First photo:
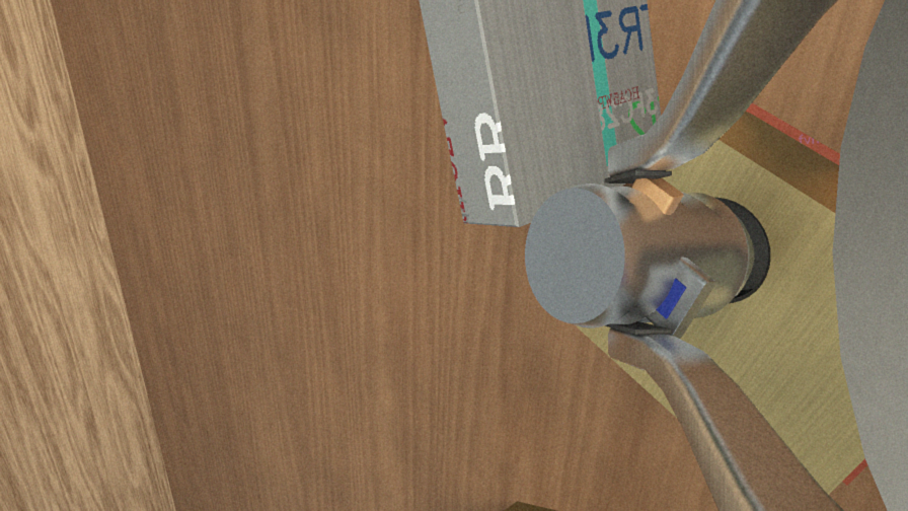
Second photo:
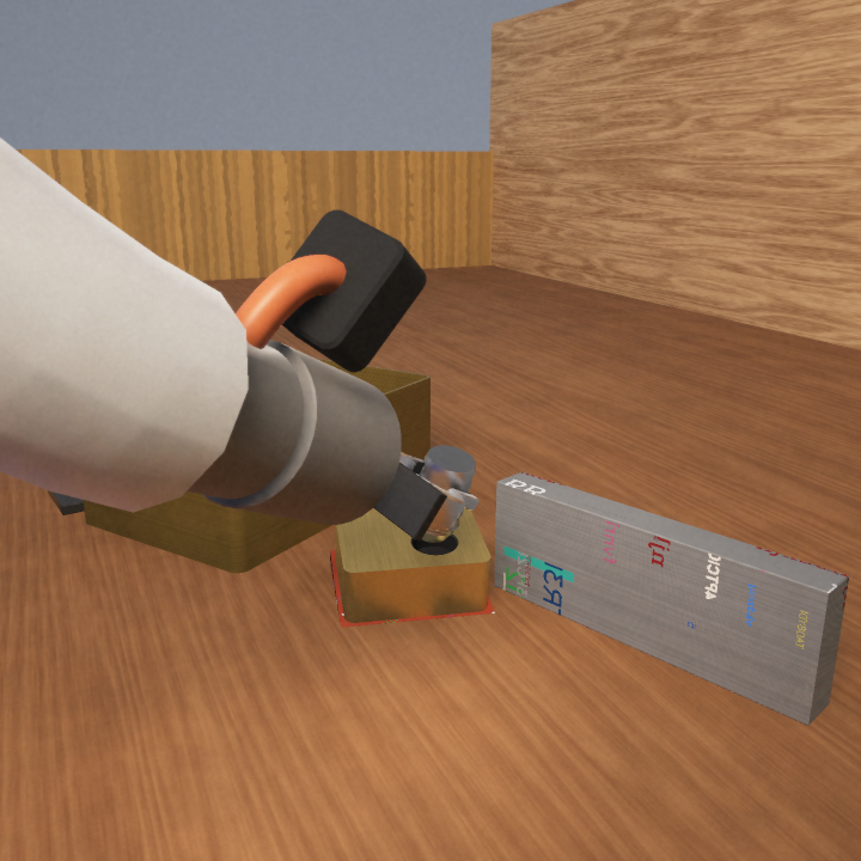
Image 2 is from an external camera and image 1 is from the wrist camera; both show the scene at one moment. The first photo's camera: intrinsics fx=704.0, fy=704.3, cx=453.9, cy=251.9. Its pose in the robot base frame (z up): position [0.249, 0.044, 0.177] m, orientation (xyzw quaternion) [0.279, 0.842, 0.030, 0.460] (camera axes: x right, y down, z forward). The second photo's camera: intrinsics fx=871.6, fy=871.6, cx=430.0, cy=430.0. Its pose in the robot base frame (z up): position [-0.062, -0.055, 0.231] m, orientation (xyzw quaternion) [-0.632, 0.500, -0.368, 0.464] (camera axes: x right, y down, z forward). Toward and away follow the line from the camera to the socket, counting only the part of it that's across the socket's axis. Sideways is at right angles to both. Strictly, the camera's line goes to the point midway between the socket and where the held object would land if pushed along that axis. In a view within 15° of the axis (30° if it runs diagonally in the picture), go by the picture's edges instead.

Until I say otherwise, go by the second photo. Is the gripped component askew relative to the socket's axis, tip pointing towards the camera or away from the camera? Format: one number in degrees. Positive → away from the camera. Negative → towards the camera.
3.4

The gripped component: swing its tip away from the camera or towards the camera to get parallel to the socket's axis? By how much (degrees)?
towards, 3.4 deg
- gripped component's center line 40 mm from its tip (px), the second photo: (448, 469)
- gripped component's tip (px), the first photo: (717, 255)
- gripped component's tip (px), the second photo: (430, 532)

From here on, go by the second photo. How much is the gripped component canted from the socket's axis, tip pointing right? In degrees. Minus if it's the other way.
-12.0

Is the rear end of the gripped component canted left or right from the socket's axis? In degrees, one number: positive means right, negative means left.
12.0
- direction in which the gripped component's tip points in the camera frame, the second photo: [-0.23, 0.85, 0.48]
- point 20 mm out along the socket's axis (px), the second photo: (435, 509)
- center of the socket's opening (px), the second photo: (434, 541)
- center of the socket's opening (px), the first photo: (716, 251)

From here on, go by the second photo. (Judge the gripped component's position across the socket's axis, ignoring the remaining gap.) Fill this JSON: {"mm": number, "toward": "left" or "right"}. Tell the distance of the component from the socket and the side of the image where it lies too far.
{"mm": 2.5, "toward": "left"}
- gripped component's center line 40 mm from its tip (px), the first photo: (596, 255)
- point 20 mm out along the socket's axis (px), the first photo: (671, 269)
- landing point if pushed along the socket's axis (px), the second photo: (429, 545)

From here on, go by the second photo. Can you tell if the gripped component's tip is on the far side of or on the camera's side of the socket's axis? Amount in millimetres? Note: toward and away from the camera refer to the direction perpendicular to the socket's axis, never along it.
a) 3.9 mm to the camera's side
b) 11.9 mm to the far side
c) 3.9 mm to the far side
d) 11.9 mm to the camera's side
a

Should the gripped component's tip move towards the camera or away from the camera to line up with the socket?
away
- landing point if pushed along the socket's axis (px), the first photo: (734, 248)
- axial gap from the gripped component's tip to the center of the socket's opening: 8.2 mm

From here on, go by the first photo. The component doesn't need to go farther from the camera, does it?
Yes, it does.

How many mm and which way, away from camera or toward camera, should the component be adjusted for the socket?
4.5 mm away from the camera.
